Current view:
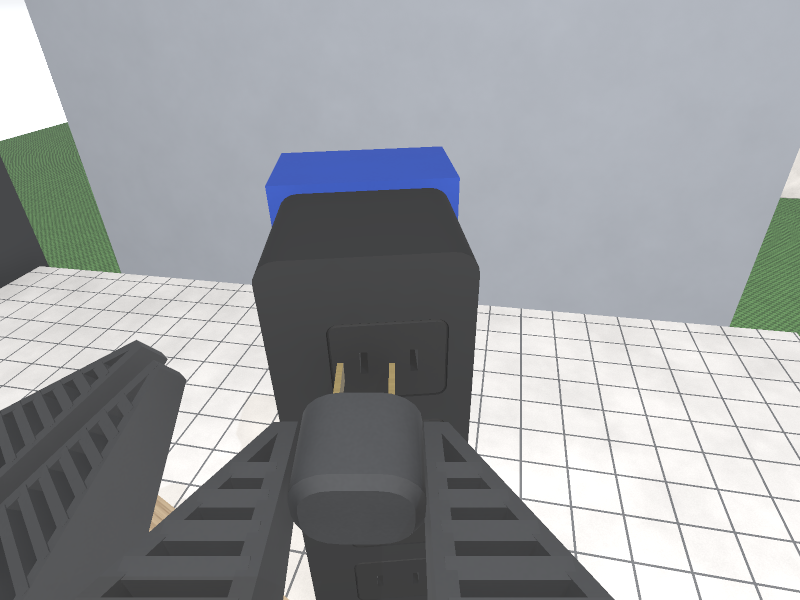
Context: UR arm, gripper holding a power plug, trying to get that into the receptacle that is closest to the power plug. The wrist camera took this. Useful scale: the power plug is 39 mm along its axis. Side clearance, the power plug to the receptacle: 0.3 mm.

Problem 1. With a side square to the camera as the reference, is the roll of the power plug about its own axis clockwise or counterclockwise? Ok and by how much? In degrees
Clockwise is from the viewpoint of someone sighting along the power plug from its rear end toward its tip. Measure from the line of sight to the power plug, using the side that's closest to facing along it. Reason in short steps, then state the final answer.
Across its tip, its midline runs from [338, 371] to [395, 371]
Square to the camera, that would run from [338, 369] to [395, 372]
So it's rolled about 5° counterclockwise
Answer: 5 deg counterclockwise
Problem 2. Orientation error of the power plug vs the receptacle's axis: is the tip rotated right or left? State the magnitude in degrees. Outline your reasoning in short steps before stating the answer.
Tip at [366, 371]
30 mm back along its center line: [359, 477]
If it were straight, that would be at [368, 467]
The difference has a component of 10.1 px left
At about 5.02 px/mm, that's 10.1 / 5.02 = 2.0 mm
Its rear end leans asin(2.0 / 30) = 4° that way, so its tip points right
Answer: 4 deg right
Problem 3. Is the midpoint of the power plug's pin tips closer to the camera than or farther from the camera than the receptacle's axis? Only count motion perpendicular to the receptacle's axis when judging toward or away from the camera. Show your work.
Tip at [366, 371], receptacle at [389, 361]
Gap along the axis ≈ 2.2 mm
Pushed straight in, it lands at [366, 365]
Its miss has a component of 2.3 px farther from the camera
Scale that way ≈ 3.12 px/mm
Offset = 2.3 / 3.12 = 0.7 mm
Answer: Farther
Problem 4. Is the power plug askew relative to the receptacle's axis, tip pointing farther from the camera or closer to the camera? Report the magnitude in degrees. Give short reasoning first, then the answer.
If it were straight, the power plug would be seen about 39° from end-on
It's seen about 45° from end-on
Its rear end leans 45 - 39 = 6° farther from the camera, so its tip points closer to the camera
Answer: 6 deg closer
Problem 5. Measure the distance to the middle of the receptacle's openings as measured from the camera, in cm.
12.7 cm
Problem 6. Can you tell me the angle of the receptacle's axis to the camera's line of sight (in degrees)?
38
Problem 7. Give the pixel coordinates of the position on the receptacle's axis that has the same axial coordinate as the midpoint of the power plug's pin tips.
[389, 367]
